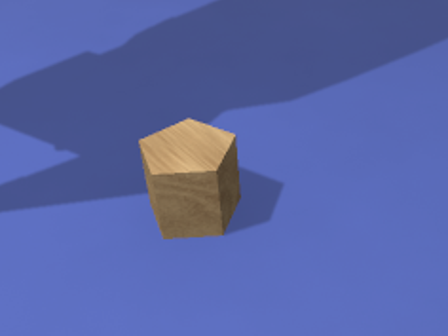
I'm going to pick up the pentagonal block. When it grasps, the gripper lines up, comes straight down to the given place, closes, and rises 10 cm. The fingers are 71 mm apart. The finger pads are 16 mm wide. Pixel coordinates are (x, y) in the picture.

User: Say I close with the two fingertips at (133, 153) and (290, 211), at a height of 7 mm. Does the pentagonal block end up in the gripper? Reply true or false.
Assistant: true
